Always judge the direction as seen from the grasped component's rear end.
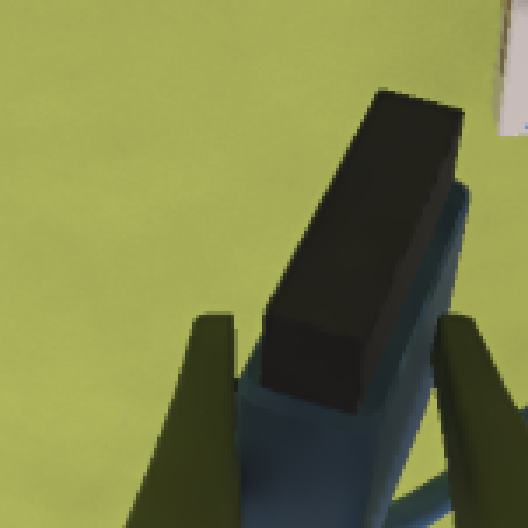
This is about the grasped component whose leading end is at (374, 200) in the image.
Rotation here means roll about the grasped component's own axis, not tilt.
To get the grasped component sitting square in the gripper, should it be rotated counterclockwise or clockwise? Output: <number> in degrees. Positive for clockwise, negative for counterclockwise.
+22
